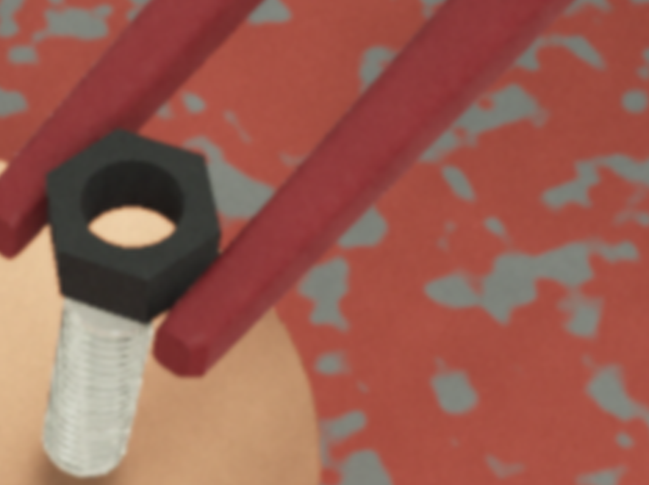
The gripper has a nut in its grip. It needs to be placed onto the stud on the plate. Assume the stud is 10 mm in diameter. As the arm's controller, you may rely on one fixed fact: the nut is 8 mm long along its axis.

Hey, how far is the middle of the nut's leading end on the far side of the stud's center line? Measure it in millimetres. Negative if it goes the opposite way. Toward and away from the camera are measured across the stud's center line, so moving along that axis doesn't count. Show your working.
Bottom at (131, 250), stud at (111, 295)
Gap along the axis ≈ 11.3 mm
Pushed straight on, it lands at (119, 314)
Its miss has a component of 16.9 px closer to the camera
Scale that way ≈ 7.79 px/mm
Offset = 16.9 / 7.79 = 2.2 mm
Answer: -2.2
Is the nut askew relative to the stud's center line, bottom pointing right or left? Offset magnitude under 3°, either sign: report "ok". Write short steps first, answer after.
Bottom at (131, 250)
10 mm back along its center line: (132, 193)
If it were straight, that would be at (143, 190)
The difference has a component of 10.4 px left
At about 10.28 px/mm, that's 10.4 / 10.28 = 1.0 mm
Its back end leans asin(1.0 / 10) = 6° that way, so its bottom points right
Answer: Right
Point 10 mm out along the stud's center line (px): (122, 239)
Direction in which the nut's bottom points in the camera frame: [0.06, 0.62, 0.78]
